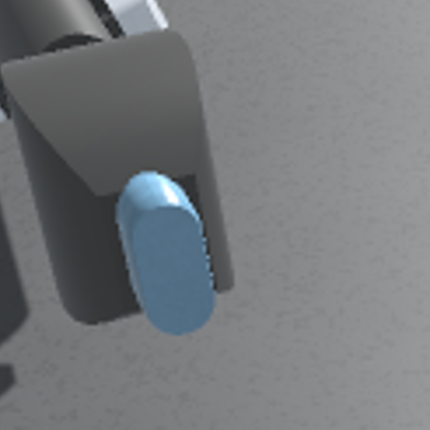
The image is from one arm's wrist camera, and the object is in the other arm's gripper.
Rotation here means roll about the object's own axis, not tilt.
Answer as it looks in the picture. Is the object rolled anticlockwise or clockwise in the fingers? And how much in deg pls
Clockwise, 18°

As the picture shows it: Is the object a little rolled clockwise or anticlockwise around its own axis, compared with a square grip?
Clockwise

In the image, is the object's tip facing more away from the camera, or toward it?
Toward

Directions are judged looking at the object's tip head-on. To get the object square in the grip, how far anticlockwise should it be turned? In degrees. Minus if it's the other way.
18

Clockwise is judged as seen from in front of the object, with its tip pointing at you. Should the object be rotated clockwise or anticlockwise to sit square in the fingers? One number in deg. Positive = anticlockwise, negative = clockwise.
18
